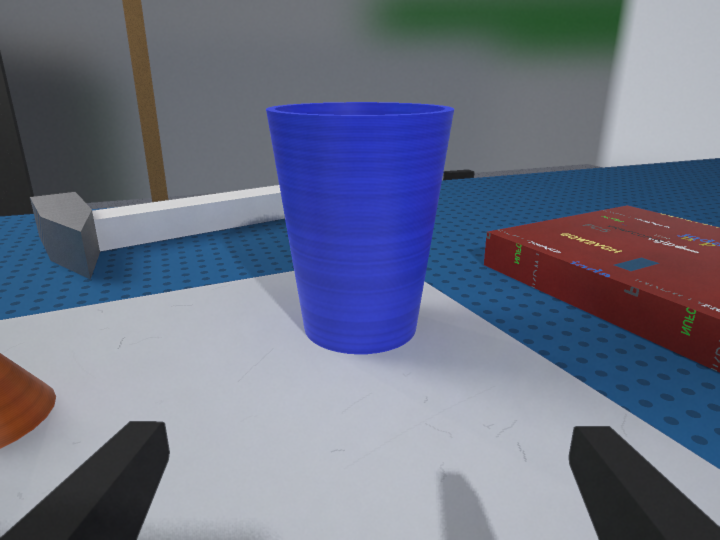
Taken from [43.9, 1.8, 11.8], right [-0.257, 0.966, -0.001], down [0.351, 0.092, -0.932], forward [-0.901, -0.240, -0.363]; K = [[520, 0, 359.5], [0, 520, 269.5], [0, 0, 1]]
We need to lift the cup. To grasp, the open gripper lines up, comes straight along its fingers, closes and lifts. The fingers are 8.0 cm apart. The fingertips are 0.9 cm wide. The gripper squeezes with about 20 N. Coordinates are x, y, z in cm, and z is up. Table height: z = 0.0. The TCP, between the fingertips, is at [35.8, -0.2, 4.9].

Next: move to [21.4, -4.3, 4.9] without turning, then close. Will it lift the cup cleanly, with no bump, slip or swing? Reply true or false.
true

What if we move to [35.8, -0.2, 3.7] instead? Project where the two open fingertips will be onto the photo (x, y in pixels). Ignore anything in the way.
[175, 483] and [562, 488]

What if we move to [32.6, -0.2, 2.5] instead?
[248, 433] and [545, 437]

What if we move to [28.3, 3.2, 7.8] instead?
[405, 214] and [681, 215]

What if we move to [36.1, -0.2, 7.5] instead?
[135, 329] and [592, 333]
